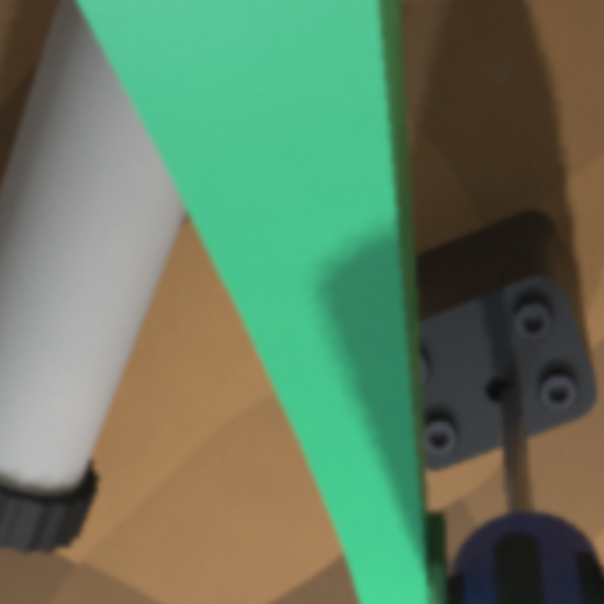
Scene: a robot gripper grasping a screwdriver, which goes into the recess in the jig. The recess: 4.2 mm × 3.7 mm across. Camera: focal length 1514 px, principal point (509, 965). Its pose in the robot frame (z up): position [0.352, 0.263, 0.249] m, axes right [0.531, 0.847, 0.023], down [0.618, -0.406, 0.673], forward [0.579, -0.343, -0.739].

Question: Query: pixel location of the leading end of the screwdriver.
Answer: (511, 397)
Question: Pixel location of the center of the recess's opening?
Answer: (498, 390)
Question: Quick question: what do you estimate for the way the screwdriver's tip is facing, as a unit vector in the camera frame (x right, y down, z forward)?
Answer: [-0.03, -0.67, 0.74]
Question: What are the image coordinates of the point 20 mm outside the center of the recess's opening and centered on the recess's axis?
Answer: (500, 448)
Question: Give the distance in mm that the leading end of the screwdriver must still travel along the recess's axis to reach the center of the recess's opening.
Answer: 0.2 mm
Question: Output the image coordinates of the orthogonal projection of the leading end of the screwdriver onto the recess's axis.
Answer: (498, 390)
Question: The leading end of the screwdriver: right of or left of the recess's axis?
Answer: Right
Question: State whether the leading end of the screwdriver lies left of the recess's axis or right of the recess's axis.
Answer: Right
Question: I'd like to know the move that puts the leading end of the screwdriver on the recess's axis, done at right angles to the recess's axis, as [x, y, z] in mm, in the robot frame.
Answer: [-1.8, -1.1, 0.0]
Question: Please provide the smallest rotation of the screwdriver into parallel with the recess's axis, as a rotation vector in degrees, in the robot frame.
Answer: [0, 0, 0]
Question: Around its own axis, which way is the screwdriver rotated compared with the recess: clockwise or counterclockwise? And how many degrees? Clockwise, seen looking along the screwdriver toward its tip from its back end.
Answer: Hard to tell from this view: probably between 22.0 degrees clockwise and 12.0 degrees counterclockwise. A closer look or another angle would help.
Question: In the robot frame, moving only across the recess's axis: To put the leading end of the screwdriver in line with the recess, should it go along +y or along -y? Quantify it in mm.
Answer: -y, 1.1 mm
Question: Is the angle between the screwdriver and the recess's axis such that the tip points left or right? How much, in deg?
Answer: Left, 0.5 degrees
